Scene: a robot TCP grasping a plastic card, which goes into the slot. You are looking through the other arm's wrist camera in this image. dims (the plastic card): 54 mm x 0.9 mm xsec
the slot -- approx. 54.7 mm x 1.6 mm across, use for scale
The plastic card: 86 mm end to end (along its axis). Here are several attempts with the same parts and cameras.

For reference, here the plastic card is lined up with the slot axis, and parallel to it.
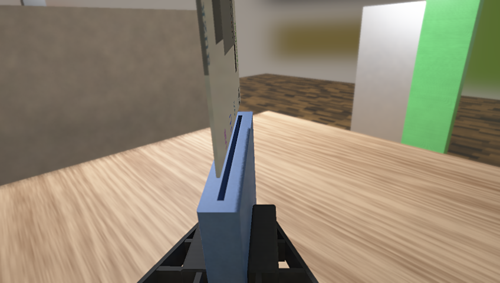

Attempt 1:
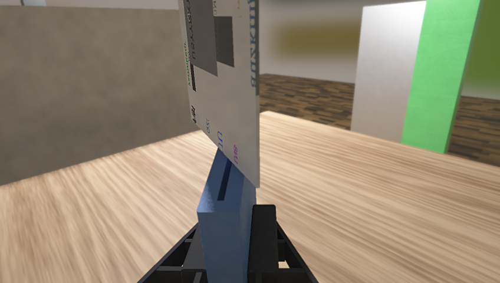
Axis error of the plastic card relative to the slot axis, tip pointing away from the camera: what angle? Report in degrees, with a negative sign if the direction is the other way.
-1
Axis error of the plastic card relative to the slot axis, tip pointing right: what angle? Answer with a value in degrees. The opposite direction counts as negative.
-2
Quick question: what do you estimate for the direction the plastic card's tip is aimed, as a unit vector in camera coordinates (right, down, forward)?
[0.02, 0.91, 0.42]

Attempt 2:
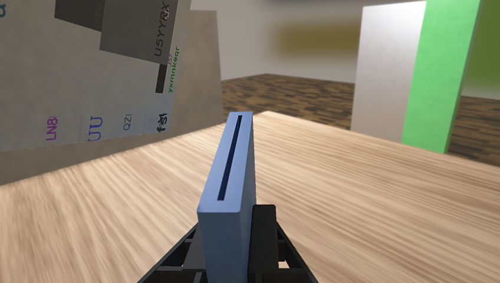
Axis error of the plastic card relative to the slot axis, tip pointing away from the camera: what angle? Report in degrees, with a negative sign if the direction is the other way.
-9
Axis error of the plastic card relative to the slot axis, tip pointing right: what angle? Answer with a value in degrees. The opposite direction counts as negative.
-19
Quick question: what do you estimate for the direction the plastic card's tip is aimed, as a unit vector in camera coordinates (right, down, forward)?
[-0.23, 0.95, 0.20]

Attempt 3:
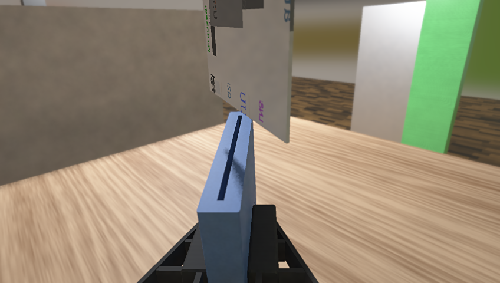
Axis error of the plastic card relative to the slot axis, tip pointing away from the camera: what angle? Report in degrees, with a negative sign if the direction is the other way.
-2
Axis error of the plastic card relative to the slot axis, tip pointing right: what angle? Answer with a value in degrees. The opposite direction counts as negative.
-1
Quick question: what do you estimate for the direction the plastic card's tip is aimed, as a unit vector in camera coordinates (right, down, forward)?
[0.02, 0.91, 0.41]

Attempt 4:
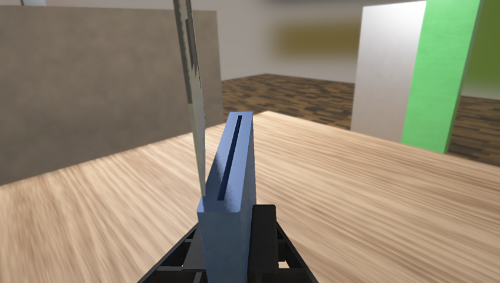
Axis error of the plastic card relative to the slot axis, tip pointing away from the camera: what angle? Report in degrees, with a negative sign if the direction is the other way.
0
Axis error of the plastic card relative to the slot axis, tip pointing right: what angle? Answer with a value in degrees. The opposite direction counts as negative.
0
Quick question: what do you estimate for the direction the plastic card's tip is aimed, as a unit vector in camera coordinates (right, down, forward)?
[0.04, 0.90, 0.44]

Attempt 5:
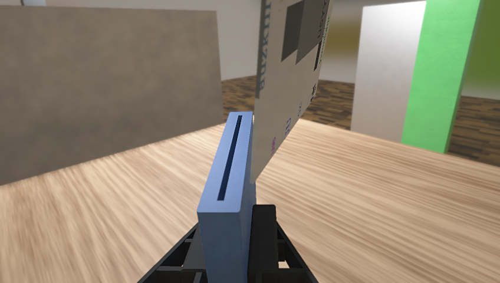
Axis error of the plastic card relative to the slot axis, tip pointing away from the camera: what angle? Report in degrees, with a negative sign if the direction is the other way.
10
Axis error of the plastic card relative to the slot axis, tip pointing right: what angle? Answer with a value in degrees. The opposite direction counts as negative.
-5
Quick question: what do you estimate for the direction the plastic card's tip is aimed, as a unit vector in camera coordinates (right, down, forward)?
[-0.05, 0.81, 0.58]

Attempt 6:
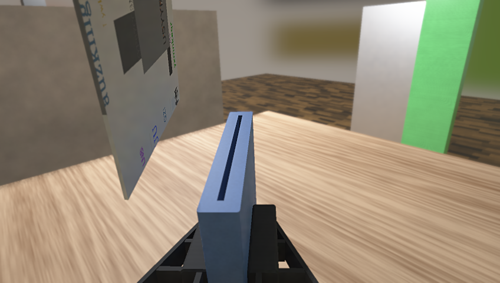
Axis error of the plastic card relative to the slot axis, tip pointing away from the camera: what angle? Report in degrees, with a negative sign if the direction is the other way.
9
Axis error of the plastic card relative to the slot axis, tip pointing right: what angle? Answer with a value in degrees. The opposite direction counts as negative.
-4
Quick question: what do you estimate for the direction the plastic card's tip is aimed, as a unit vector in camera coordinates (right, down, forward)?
[-0.06, 0.83, 0.56]
